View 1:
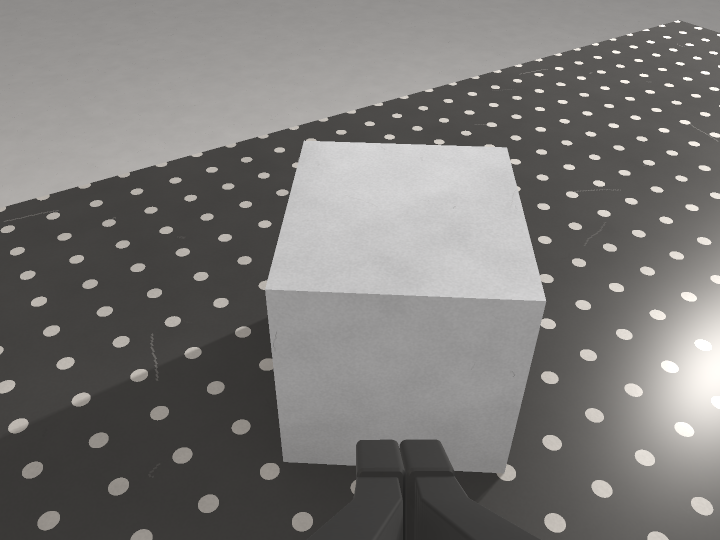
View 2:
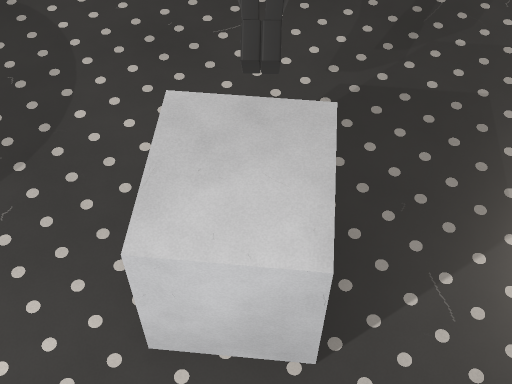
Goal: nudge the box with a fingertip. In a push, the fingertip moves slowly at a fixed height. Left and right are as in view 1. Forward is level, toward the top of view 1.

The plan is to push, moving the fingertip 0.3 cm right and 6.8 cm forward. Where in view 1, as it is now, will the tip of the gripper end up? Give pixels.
(399, 290)

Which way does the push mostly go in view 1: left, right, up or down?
up

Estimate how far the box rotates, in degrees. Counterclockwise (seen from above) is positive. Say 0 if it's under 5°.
0

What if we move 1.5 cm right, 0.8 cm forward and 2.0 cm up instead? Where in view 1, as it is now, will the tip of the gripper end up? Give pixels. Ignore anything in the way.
(474, 405)

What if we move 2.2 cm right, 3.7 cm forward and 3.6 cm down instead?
(464, 455)

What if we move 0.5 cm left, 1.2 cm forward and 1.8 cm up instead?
(378, 396)
